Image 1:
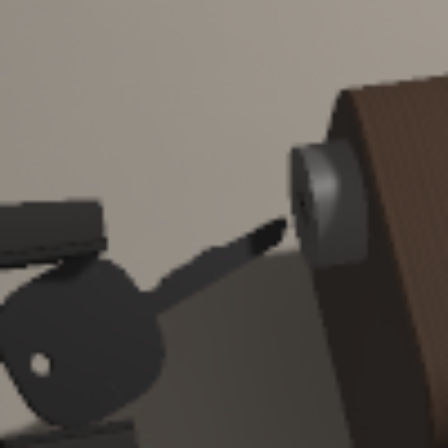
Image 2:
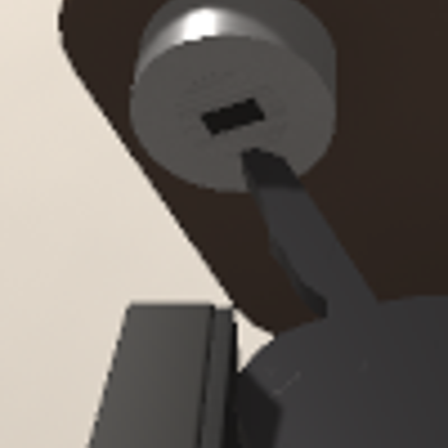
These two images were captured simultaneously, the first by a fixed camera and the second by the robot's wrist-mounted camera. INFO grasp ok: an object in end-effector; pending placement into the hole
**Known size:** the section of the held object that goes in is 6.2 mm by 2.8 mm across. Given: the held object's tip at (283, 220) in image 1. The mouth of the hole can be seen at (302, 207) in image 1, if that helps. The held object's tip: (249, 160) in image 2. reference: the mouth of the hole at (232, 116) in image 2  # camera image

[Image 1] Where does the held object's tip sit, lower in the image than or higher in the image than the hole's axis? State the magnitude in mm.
2.0 mm lower

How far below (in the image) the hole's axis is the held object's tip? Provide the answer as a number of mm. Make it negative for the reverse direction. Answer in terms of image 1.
2.0

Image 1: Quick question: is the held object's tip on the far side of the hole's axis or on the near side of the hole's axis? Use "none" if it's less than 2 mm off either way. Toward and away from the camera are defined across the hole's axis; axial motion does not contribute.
far side

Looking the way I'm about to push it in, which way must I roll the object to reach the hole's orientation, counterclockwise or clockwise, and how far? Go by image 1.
Counterclockwise, 22°.

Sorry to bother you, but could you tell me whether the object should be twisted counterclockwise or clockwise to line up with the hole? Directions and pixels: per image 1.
Counterclockwise

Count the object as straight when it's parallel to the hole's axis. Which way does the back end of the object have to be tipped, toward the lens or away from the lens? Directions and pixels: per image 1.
Away from the lens

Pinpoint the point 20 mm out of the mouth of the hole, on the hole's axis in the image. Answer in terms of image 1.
(195, 222)

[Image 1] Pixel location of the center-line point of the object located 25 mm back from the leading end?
(171, 287)

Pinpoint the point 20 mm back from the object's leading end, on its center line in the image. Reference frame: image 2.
(310, 261)

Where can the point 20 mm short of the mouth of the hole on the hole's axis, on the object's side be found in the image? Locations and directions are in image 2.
(219, 246)

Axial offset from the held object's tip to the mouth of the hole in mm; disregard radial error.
3.3 mm

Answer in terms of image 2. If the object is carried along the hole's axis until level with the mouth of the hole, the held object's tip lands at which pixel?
(250, 140)

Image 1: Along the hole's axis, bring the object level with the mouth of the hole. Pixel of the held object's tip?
(301, 218)

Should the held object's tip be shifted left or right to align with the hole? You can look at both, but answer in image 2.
left

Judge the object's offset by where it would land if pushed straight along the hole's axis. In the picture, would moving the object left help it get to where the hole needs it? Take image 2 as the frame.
Yes

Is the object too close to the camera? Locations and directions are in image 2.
No.

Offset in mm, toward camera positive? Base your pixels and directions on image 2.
-3.2 mm

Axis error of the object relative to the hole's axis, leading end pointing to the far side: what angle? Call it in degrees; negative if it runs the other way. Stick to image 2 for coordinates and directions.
12

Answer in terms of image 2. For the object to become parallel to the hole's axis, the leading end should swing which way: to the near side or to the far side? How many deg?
12° to the near side

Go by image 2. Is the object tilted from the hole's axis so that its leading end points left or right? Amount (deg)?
20° left

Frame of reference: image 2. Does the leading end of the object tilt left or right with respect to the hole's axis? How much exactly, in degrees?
20° left
